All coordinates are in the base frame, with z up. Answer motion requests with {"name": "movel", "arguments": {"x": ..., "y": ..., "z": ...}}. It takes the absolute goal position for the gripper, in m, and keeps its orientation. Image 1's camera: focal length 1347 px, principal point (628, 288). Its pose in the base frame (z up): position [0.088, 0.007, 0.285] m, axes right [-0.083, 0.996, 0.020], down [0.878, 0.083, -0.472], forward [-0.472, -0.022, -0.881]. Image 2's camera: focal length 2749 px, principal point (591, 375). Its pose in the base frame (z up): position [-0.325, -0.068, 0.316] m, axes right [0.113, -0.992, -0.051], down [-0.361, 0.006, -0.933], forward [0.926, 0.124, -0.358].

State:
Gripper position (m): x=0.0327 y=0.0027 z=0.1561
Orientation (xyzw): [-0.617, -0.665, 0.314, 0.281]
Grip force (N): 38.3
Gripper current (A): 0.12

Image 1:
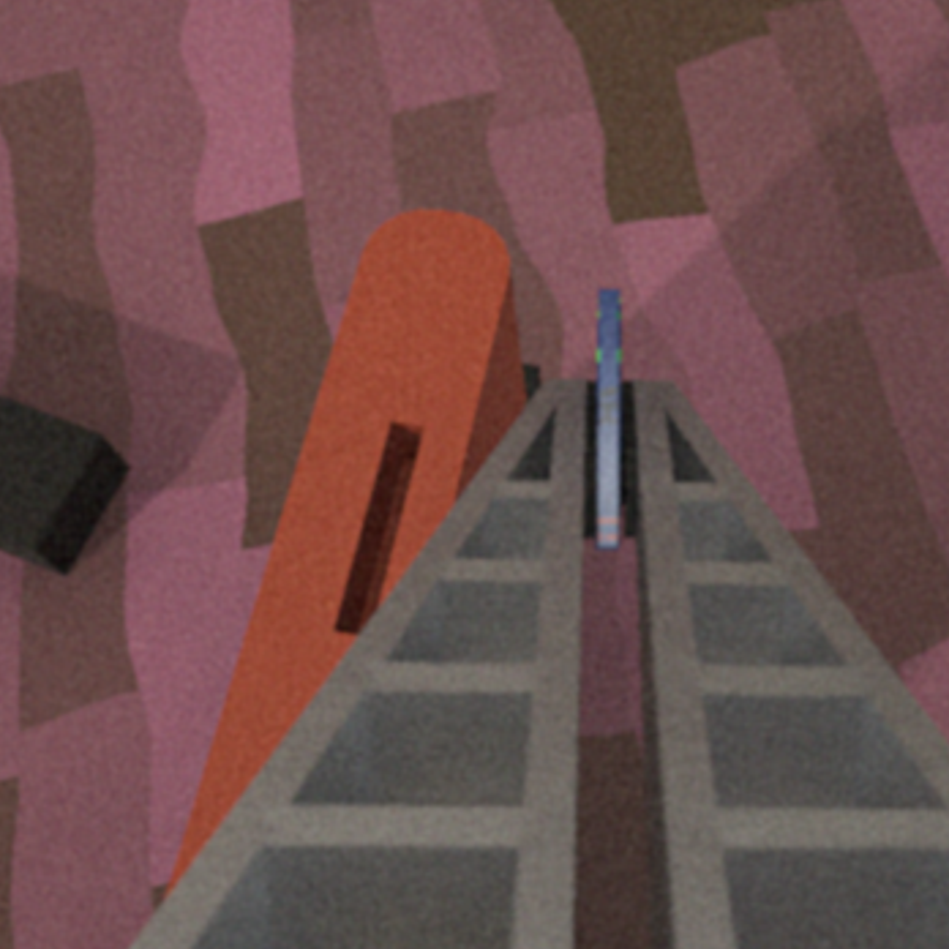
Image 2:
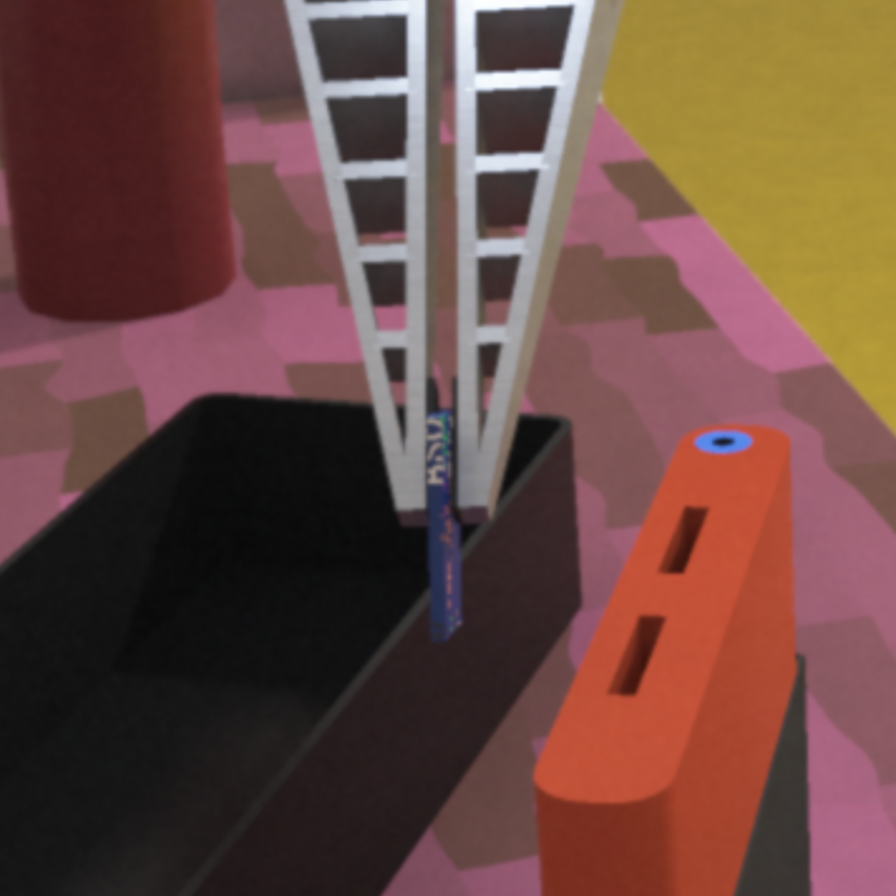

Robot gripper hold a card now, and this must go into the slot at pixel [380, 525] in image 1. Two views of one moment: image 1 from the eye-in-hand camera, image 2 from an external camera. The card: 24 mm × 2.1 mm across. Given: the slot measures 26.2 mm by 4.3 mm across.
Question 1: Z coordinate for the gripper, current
0.1561 m

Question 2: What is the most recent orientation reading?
[-0.617, -0.665, 0.314, 0.281]

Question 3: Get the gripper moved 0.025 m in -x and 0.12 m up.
{"name": "movel", "arguments": {"x": 0.0077, "y": 0.0027, "z": 0.2761}}
